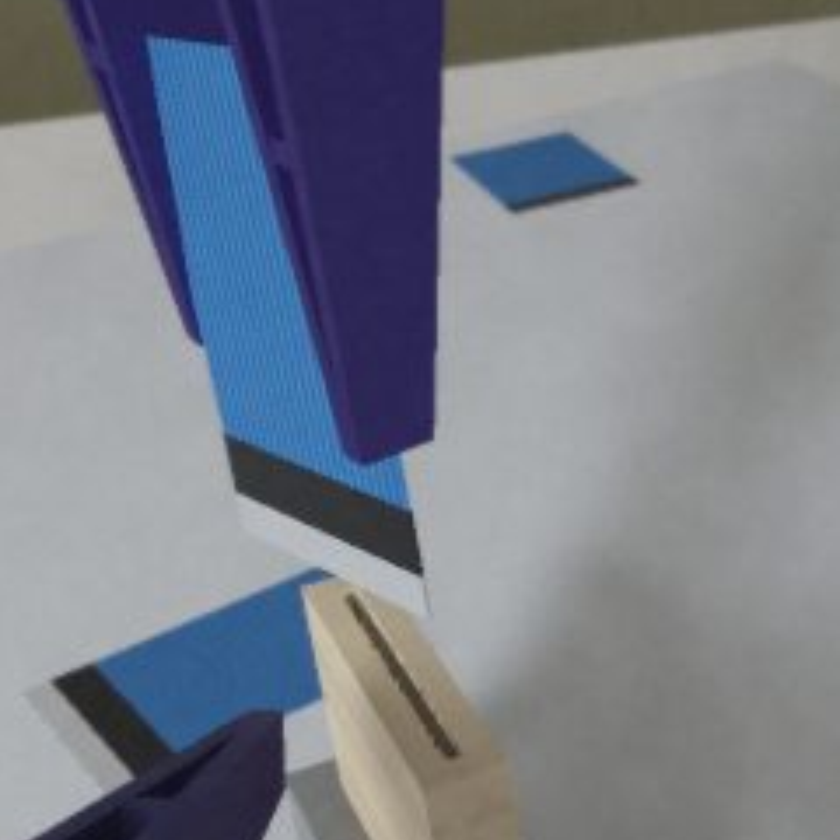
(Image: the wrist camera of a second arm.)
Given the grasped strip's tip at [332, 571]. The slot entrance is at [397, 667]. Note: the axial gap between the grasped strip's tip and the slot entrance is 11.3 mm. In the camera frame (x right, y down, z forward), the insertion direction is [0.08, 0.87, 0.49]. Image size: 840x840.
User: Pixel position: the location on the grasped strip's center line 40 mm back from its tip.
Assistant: [239, 126]
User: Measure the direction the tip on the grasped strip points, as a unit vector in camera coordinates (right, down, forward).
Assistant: [0.11, 0.91, 0.40]
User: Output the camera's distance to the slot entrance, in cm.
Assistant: 17.2 cm
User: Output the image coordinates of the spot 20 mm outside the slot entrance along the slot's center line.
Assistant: [363, 478]
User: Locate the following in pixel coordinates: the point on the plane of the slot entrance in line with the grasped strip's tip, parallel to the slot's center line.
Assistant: [352, 676]
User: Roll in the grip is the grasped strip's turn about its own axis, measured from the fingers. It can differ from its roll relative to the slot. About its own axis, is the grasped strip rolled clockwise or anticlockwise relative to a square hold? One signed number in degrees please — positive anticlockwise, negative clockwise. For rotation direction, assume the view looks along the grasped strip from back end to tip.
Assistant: +6.8
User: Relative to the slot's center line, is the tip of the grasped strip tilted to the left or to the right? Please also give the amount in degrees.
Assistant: Right, 0.8°
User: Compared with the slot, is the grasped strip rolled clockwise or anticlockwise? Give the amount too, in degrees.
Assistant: Anticlockwise, 17.5°
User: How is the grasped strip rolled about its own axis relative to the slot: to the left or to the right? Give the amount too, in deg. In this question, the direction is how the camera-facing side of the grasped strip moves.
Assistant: Right, 17.5°
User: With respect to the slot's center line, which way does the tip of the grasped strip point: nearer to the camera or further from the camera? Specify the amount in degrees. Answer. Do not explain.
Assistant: Nearer, 5.7°
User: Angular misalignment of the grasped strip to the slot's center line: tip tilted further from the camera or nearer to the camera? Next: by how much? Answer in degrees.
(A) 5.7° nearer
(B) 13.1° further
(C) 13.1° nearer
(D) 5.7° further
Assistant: A
